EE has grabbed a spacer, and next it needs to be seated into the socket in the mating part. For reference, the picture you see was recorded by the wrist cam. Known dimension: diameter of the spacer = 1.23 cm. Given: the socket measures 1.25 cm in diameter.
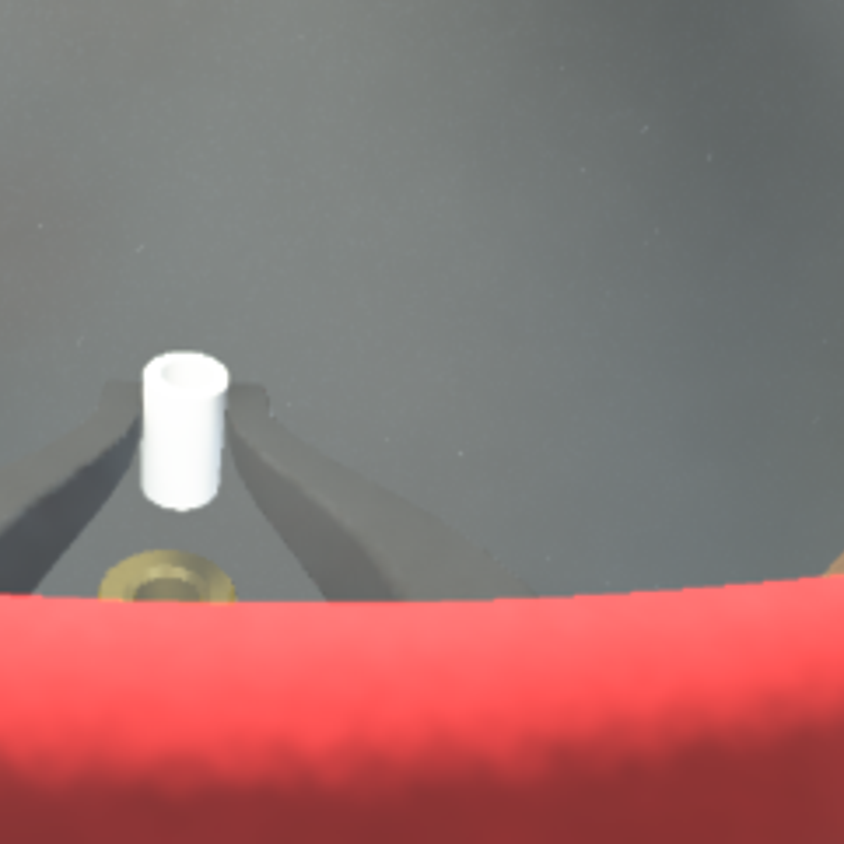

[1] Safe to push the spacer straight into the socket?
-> Not yet. Move the spacer 1.8 mm left. Then guide it straight in.
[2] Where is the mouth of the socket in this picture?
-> (167, 595)
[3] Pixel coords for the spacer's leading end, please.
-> (179, 483)
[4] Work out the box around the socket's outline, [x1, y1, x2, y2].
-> [132, 571, 201, 619]
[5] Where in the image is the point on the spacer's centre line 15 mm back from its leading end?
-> (184, 406)
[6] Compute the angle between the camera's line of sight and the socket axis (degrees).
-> 45
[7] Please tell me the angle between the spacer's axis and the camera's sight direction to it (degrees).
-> 51
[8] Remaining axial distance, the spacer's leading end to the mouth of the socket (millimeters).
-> 25.6 mm
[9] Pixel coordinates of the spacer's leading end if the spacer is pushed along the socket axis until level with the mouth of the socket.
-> (177, 597)
